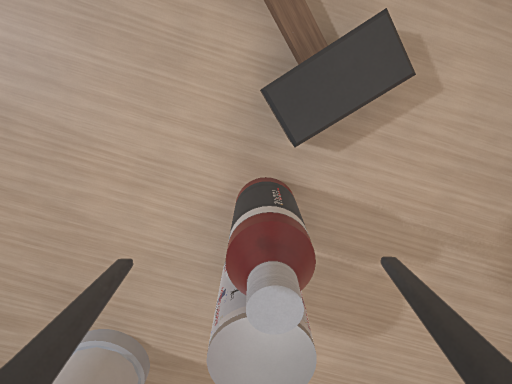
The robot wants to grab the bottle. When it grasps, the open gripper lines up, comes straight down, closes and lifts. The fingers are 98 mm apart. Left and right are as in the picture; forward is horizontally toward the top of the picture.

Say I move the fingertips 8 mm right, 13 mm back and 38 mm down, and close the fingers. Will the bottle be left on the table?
Yes

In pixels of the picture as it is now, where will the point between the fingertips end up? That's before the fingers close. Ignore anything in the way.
[271, 246]

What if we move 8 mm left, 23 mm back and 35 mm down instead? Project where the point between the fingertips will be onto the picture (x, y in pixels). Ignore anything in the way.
[240, 266]

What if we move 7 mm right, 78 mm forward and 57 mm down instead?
[270, 63]

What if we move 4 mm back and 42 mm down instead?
[256, 227]

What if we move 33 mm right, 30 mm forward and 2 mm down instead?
[345, 186]
